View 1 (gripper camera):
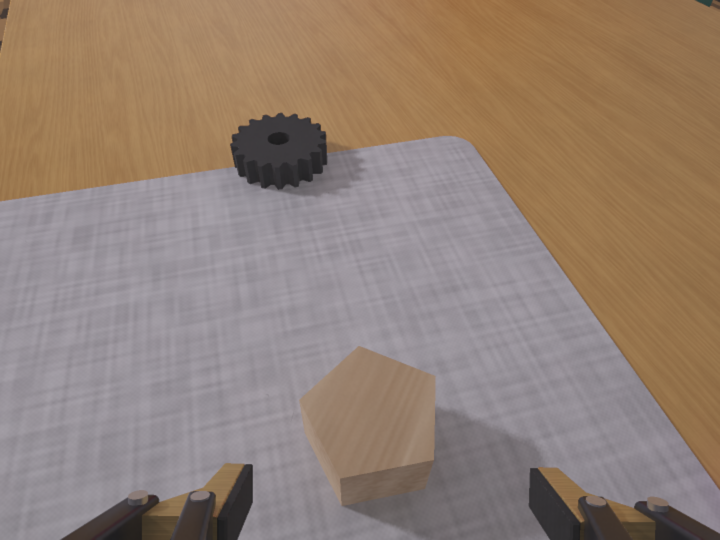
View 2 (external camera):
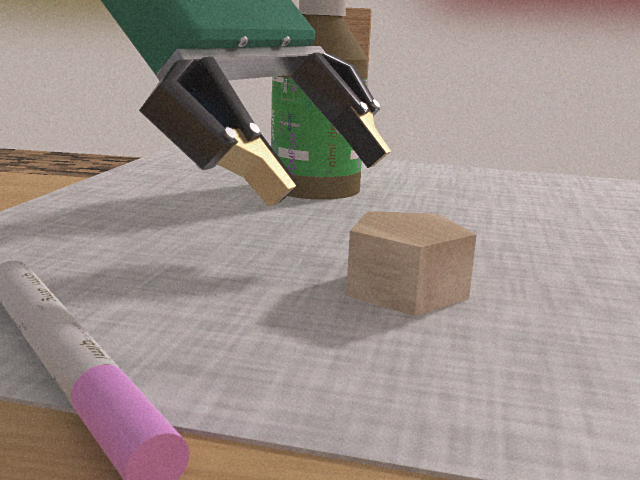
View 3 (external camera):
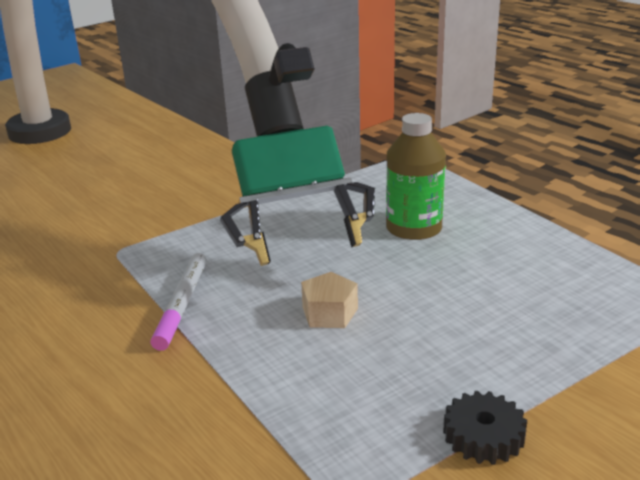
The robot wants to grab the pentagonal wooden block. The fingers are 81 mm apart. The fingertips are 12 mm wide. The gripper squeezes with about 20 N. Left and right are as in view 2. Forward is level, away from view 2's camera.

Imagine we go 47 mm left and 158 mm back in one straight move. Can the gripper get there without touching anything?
Yes.
